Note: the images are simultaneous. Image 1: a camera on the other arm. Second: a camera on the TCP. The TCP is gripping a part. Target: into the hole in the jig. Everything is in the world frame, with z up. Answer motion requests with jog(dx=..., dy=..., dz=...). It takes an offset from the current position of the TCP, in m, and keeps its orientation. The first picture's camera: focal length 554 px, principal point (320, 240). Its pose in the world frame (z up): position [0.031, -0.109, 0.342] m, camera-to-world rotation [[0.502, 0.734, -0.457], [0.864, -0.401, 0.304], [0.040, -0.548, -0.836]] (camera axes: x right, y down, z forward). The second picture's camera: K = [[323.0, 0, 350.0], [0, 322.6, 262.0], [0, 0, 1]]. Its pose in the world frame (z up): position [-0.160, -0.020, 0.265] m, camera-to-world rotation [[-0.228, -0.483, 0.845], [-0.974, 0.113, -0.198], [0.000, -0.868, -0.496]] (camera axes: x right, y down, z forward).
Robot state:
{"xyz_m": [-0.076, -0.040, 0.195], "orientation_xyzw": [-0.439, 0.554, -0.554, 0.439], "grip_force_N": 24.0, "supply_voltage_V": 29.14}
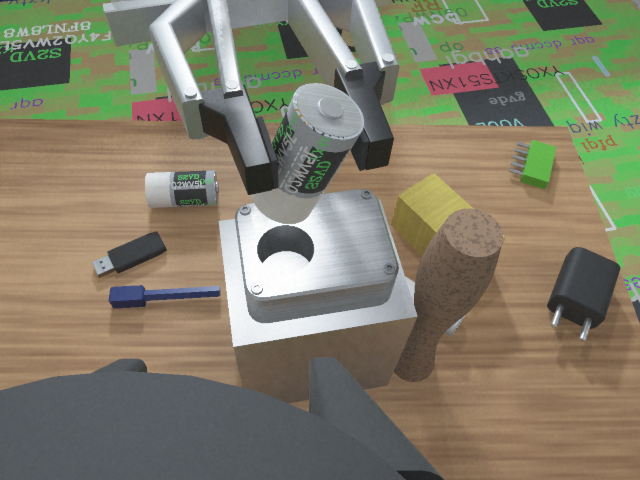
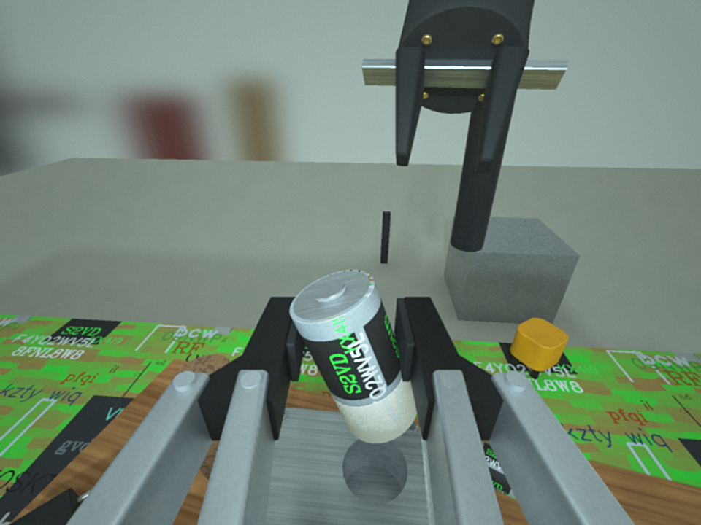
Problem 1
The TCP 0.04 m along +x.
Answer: jog(dx=0.040, dy=0.000, dz=0.000)
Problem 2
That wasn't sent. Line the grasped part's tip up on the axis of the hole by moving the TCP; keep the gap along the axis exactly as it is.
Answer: jog(dx=0.001, dy=0.001, dz=0.000)
